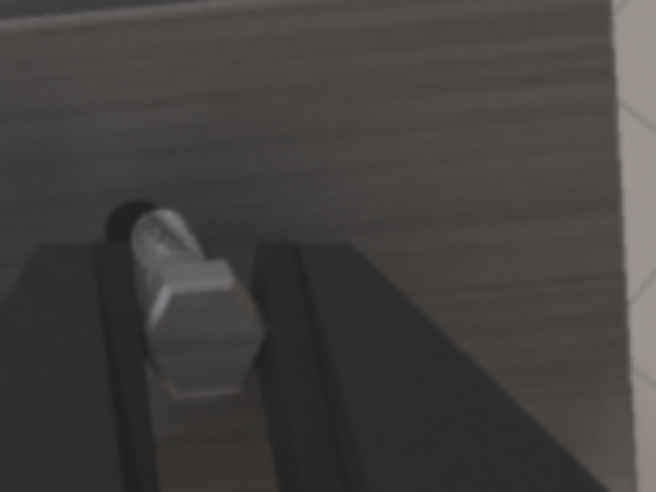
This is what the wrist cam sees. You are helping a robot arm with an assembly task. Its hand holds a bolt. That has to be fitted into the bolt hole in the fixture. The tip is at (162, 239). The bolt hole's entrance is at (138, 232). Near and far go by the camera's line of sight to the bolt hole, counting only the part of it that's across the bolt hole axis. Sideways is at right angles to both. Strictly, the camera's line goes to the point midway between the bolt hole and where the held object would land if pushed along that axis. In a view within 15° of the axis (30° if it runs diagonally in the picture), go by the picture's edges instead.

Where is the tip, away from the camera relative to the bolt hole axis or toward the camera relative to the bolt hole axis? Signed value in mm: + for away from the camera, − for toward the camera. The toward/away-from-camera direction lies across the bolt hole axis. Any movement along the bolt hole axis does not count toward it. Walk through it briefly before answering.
Tip at (162, 239), bolt hole at (138, 232)
Gap along the axis ≈ 1.3 mm
Pushed straight in, it lands at (160, 233)
Its miss has a component of 8.7 px away from the camera
Scale that way ≈ 15.47 px/mm
Offset = 8.7 / 15.47 = 0.6 mm
Final answer: 0.6
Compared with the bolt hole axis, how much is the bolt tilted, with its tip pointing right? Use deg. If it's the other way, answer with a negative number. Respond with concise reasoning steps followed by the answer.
Tip at (162, 239)
10 mm back along its center line: (183, 289)
If it were straight, that would be at (183, 289)
The difference has a component of 0.0 px left
At about 17.63 px/mm, that's 0.0 / 17.63 = 0.0 mm
Its back end leans asin(0.0 / 10) = 0° that way
Final answer: 0
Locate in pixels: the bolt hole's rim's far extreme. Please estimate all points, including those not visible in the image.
(150, 262)
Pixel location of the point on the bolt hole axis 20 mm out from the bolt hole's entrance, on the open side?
(178, 340)
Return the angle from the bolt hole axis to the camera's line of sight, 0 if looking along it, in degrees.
17
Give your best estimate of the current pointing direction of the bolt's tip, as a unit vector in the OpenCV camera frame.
[0.00, -0.13, 0.99]
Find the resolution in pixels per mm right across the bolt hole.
15.9
